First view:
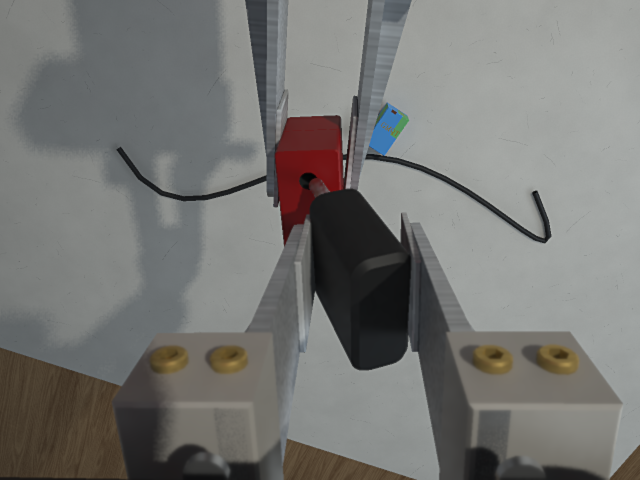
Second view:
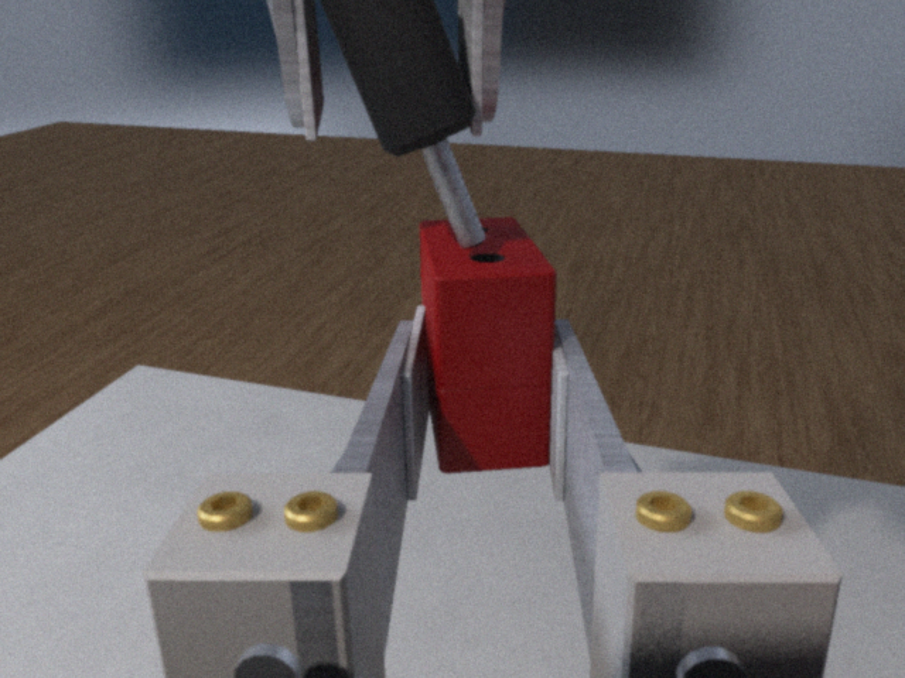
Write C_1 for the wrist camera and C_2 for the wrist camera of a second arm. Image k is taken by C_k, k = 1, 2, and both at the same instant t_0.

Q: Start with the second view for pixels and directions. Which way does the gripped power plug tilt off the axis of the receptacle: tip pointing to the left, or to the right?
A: Right
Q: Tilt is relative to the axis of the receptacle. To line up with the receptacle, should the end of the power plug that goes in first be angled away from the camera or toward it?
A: away
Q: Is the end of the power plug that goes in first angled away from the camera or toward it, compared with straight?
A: toward
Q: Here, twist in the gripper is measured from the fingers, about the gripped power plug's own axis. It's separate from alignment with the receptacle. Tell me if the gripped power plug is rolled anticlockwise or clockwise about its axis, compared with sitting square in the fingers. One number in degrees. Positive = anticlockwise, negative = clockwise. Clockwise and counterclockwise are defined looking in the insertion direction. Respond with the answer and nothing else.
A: -1
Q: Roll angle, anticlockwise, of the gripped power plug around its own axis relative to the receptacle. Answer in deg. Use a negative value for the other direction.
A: -1
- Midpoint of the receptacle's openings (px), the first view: (310, 209)
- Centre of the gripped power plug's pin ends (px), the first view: (316, 211)
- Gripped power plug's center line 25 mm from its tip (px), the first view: (344, 256)
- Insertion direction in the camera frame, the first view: [0.05, -0.49, 0.87]
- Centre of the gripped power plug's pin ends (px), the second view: (468, 235)
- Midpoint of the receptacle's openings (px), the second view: (479, 243)
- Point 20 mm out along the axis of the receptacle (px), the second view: (479, 125)
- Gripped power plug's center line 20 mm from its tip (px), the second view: (424, 124)
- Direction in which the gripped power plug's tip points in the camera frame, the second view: [0.37, 0.88, 0.31]
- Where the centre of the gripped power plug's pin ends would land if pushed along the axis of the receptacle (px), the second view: (469, 243)
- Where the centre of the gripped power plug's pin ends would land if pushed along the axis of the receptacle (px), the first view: (316, 209)
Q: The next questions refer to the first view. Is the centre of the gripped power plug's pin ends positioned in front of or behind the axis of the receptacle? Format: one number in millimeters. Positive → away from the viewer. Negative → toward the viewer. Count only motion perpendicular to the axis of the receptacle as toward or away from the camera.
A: -0.4
